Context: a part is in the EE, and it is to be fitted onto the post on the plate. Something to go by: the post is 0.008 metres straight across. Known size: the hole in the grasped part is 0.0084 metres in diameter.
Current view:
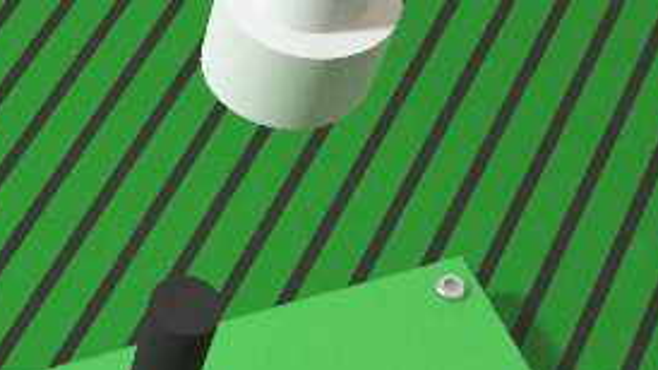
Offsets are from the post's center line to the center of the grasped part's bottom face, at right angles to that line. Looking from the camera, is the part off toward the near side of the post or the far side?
Far side
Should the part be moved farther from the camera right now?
No
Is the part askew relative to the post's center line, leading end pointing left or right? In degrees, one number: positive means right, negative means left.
0
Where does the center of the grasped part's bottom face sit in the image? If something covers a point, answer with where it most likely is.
[285, 66]
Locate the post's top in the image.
[185, 305]
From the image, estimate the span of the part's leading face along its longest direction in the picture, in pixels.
171 px
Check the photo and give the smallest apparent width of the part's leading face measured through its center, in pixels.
124 px
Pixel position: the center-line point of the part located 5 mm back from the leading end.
[300, 23]
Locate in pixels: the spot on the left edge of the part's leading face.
[203, 46]
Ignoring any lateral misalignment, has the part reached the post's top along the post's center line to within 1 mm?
no
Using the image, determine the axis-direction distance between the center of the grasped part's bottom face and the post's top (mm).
23.3 mm
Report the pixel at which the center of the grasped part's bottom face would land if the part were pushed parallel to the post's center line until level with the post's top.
[229, 232]
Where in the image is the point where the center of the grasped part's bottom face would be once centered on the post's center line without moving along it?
[235, 148]
